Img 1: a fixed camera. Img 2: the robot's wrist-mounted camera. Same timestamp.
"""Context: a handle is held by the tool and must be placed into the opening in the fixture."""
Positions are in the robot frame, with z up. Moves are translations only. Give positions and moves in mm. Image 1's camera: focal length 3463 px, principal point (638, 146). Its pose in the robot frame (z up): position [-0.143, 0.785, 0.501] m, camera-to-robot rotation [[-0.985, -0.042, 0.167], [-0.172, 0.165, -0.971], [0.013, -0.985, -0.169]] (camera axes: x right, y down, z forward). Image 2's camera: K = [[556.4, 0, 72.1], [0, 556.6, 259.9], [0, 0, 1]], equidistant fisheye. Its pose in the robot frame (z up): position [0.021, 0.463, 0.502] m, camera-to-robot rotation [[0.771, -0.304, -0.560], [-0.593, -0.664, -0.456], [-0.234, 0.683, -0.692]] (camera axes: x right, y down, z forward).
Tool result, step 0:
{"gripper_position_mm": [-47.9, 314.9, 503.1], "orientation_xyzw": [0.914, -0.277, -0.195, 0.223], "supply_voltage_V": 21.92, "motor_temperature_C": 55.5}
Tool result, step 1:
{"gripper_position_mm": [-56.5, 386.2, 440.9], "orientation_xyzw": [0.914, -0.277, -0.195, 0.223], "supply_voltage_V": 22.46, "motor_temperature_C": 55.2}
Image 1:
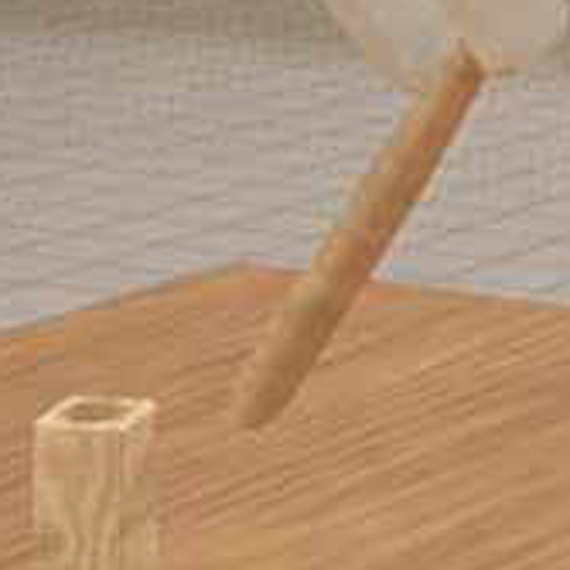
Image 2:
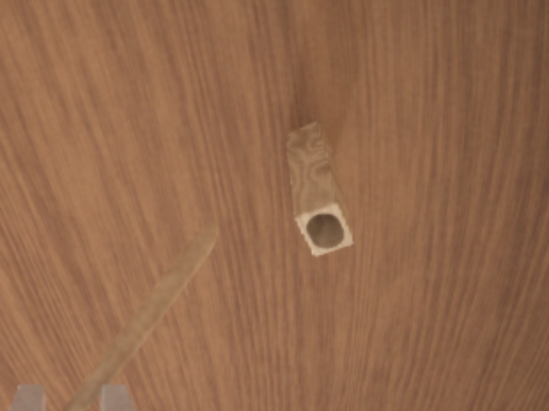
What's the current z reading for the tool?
440.9 mm
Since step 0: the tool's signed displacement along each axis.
[-8.6, 71.3, -62.2]
